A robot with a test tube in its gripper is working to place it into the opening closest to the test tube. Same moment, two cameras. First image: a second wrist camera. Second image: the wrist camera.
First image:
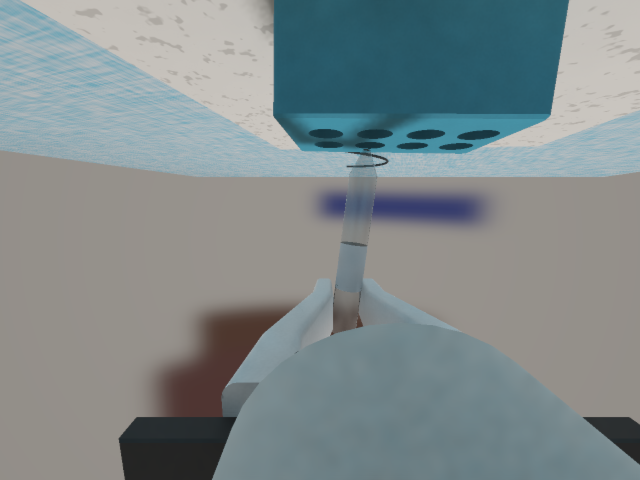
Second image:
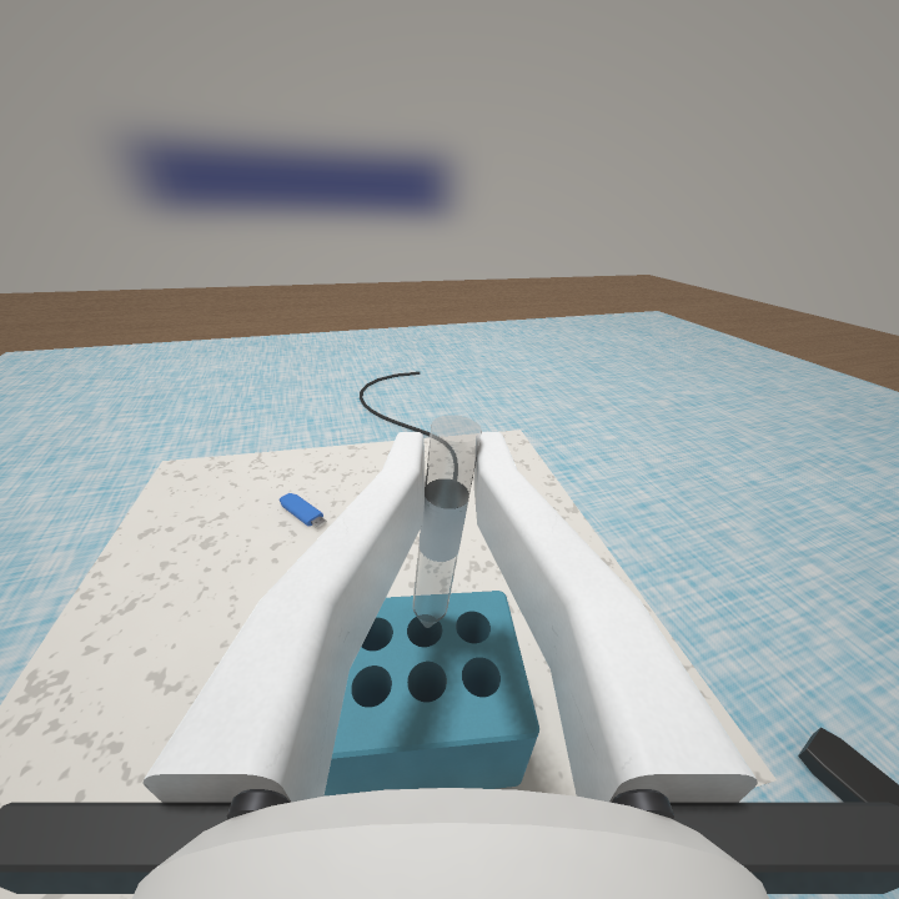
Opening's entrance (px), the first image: [369, 145]
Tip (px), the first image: [366, 149]
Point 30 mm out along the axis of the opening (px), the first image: [365, 208]
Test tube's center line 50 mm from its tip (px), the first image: [353, 249]
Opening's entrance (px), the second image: [424, 630]
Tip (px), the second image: [427, 623]
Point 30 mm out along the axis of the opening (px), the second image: [424, 581]
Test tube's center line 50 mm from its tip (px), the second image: [440, 538]
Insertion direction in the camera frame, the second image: [-0.03, 0.84, 0.55]
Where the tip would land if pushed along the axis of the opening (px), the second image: [427, 626]
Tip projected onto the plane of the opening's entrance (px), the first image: [366, 146]
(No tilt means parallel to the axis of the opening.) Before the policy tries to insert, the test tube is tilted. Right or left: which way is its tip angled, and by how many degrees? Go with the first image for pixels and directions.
Right, 4 degrees
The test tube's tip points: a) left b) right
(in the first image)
b
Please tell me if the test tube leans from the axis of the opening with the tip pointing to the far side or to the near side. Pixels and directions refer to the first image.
Far side
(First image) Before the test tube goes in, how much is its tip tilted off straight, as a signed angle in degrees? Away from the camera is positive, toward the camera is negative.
+2°
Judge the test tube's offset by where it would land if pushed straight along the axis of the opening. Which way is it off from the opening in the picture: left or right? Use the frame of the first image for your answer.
Left
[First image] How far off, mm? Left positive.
1 mm
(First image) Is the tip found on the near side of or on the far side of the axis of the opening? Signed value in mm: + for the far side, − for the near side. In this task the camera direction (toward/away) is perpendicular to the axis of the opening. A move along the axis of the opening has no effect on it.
2
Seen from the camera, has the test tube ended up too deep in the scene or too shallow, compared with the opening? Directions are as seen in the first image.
Too deep
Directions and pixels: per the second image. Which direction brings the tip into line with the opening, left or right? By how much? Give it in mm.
Left, 1 mm
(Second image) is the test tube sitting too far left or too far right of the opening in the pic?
too far right
